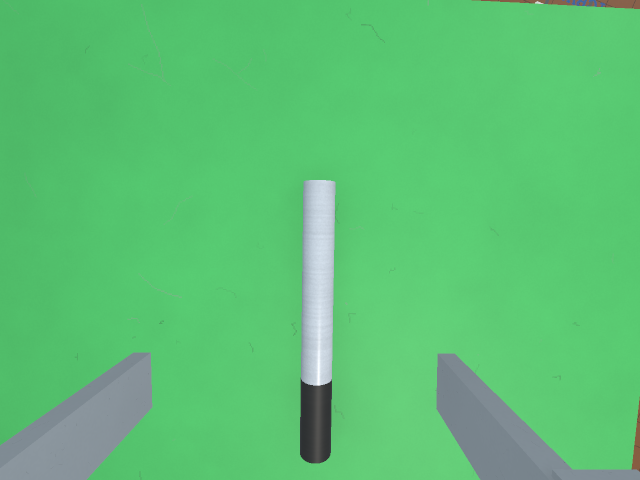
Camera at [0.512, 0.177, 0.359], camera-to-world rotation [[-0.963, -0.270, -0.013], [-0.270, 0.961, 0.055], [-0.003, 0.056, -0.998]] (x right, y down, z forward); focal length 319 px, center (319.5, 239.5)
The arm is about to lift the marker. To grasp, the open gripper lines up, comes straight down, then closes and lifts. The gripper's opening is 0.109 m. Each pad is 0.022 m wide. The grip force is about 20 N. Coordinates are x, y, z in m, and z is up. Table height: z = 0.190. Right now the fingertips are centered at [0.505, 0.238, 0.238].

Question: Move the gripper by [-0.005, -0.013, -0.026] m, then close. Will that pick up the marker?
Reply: No

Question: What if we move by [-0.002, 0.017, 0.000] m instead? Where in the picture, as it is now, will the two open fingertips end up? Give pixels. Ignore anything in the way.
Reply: [149, 420] and [428, 421]

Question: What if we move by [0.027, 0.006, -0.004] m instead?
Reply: [89, 368] and [361, 369]
